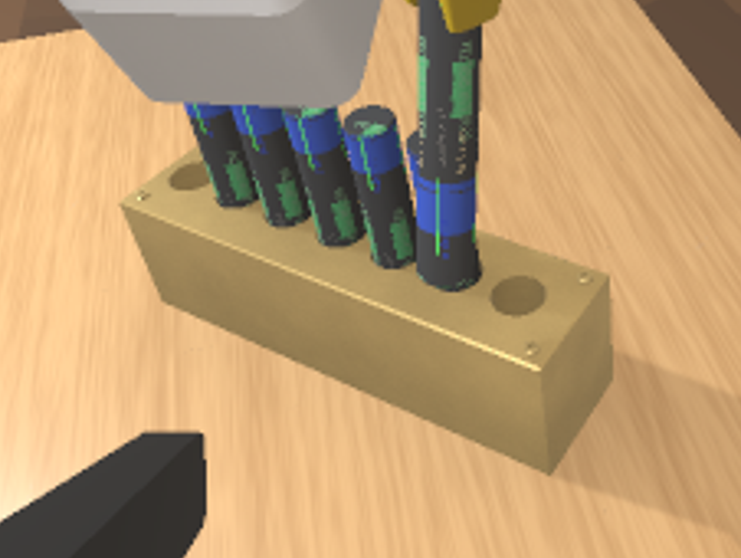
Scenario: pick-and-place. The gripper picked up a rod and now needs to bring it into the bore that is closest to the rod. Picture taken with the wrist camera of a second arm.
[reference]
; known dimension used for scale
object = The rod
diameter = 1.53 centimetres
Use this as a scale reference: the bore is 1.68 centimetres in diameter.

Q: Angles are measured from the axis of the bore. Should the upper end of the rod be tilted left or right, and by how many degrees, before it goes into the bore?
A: Left, 9 degrees

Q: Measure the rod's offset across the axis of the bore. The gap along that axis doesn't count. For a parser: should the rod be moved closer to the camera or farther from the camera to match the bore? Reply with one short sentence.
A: It should be moved farther from the camera.

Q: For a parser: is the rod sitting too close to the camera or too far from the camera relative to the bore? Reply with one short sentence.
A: It is too close to the camera.

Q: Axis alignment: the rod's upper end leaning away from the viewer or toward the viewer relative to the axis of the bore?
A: away

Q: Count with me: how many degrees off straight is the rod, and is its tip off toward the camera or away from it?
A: 11 degrees, toward the camera.

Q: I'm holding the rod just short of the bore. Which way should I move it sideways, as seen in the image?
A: Right.

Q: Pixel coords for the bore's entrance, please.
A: (518,295)

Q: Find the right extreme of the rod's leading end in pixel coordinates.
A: (471,273)

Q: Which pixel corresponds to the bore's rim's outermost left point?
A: (490,300)

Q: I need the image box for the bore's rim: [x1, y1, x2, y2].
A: [490, 275, 546, 316]

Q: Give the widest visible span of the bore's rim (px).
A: 57 px

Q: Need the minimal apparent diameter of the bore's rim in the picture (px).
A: 40 px

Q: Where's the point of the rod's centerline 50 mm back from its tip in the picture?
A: (448,102)

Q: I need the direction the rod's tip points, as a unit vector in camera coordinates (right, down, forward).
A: [-0.08, 0.90, 0.44]

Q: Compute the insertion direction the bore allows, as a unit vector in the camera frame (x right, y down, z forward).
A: [0.05, 0.79, 0.62]

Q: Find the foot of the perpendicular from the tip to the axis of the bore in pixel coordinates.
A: (511,234)

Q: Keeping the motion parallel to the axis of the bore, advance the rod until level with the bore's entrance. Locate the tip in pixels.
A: (456,335)
